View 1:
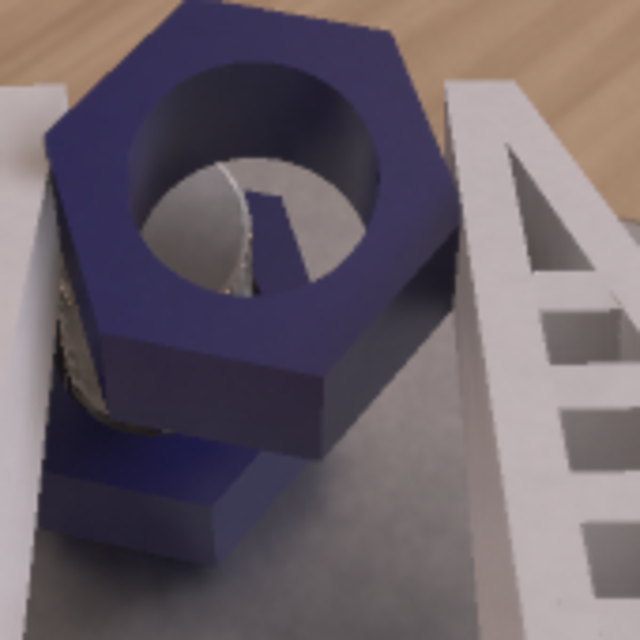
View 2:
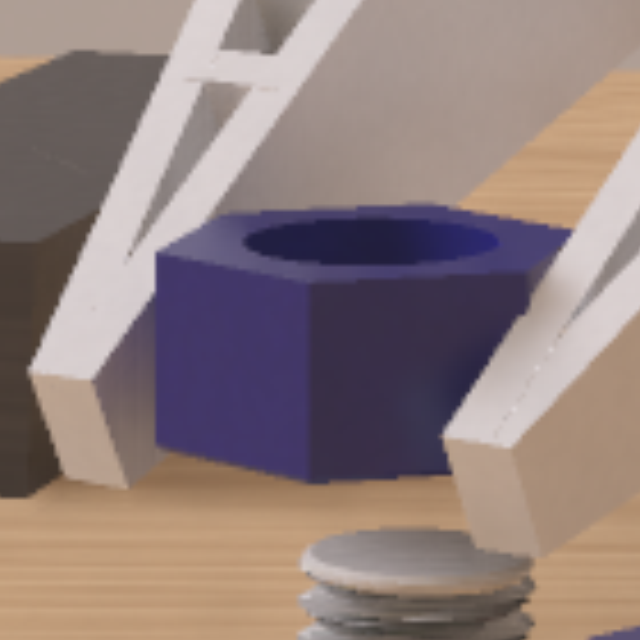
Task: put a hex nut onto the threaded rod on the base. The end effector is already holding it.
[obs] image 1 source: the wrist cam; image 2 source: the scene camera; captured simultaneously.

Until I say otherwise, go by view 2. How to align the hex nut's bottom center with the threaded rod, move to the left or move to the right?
right
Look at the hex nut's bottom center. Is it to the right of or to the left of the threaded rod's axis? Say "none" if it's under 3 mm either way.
none
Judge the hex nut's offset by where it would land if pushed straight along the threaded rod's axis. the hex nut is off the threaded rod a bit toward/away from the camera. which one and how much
away, 5.8 mm
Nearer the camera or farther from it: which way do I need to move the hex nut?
Nearer the camera.
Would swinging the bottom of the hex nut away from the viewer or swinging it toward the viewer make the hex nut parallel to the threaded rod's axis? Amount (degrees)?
1° toward
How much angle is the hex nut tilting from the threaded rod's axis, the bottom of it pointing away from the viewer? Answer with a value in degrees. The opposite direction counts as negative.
1
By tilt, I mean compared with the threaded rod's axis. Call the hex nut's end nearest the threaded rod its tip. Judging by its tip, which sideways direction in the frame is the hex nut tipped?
Right
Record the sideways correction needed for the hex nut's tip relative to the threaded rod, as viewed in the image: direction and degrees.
Left, 2°
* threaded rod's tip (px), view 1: [147, 229]
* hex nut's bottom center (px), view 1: [253, 268]
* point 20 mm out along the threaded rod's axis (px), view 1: [124, 10]
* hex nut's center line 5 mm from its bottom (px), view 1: [252, 214]
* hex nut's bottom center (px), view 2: [370, 437]
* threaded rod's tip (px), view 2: [418, 552]
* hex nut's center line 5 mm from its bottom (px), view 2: [371, 322]
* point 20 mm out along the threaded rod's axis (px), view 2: [437, 77]
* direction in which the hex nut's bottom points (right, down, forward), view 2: [-0.02, 0.99, 0.12]
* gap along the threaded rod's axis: 3.6 mm
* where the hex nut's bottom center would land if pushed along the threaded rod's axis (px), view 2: [367, 520]
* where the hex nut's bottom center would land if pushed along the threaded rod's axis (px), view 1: [254, 303]
